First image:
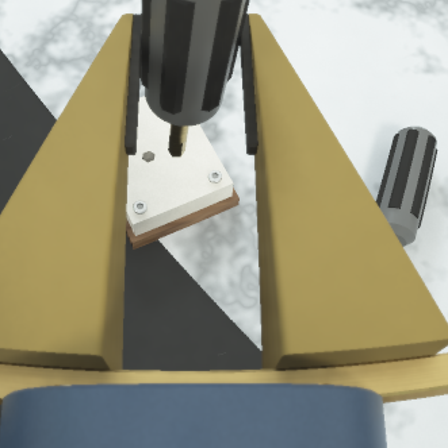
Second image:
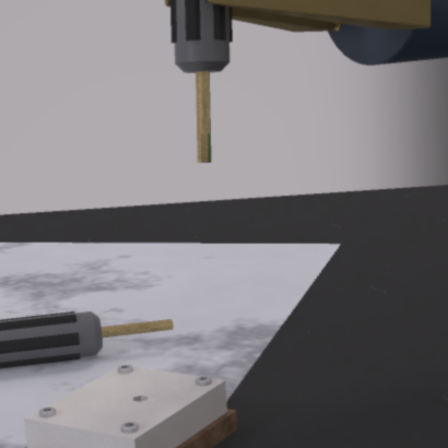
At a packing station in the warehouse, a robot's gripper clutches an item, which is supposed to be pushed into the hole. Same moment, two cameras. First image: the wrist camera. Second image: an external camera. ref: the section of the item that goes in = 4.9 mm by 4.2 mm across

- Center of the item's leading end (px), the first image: [176, 151]
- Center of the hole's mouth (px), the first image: [148, 156]
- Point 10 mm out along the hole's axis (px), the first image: [147, 144]
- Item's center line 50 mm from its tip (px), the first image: [188, 55]
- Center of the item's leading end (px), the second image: [204, 162]
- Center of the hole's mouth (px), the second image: [140, 398]
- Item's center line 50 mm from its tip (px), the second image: [201, 16]
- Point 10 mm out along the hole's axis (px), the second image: [137, 370]
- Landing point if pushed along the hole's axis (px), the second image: [216, 360]
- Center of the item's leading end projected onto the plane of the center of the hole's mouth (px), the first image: [182, 247]
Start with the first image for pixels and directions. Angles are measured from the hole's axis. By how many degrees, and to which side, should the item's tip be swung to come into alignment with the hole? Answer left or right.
4 degrees, right
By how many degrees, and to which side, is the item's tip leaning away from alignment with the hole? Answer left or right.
4 degrees, left
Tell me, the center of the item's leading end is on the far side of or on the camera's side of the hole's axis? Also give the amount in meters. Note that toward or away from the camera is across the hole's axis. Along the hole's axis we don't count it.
Camera's side, 0.0423 m
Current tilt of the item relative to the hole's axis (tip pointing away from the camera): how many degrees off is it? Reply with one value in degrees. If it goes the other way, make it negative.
7
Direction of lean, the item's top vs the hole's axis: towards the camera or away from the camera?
Towards
